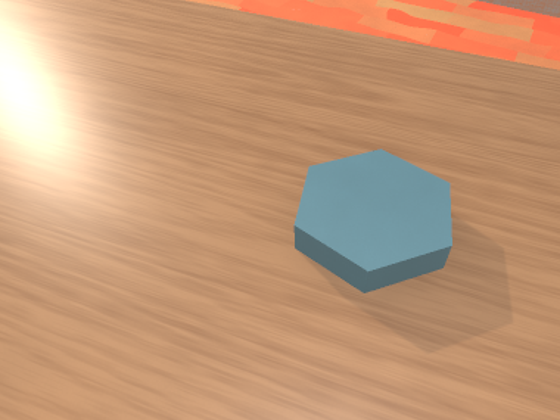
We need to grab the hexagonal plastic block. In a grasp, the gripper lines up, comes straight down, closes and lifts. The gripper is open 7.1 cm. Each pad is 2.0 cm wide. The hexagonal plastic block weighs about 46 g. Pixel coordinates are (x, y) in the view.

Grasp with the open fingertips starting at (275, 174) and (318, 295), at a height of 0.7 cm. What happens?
It slips out as the fingers close.
